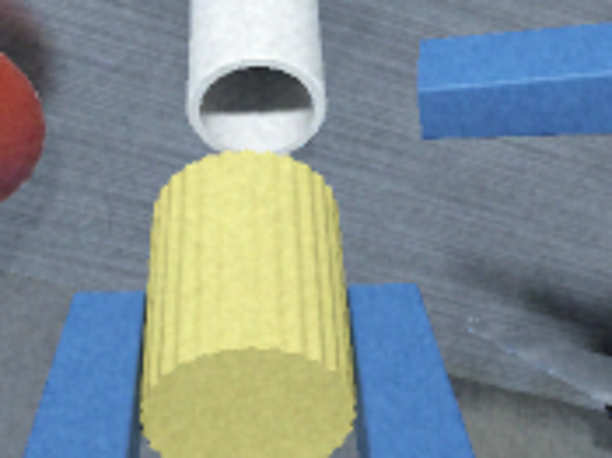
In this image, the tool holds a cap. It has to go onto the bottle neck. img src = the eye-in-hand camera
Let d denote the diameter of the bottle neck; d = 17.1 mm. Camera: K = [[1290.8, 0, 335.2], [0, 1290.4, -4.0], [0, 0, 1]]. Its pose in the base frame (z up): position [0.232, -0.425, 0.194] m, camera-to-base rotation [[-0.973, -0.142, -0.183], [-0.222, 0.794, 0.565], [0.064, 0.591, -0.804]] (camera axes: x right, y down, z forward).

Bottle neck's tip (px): (257, 110)
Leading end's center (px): (246, 217)
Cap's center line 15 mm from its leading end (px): (247, 317)
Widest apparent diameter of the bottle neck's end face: 140 px
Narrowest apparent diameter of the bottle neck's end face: 105 px
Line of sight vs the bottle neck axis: 41°
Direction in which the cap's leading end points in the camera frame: [-0.06, -0.59, 0.80]
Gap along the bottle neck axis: 11 mm
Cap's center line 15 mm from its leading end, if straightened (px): (247, 317)
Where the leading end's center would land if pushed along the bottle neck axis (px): (245, 151)

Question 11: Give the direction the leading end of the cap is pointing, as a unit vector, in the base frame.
[0.00, 0.00, -1.00]

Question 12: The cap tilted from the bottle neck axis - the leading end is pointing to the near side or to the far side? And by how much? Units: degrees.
0°

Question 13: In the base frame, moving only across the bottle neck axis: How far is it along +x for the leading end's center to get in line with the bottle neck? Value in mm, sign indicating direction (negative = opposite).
0

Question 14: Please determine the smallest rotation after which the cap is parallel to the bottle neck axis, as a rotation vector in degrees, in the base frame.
[0, 0, 0]

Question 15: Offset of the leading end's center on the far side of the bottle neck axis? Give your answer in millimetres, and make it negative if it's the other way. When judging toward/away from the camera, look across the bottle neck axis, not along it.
7

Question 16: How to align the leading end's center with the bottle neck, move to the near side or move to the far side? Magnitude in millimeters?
7 mm to the near side
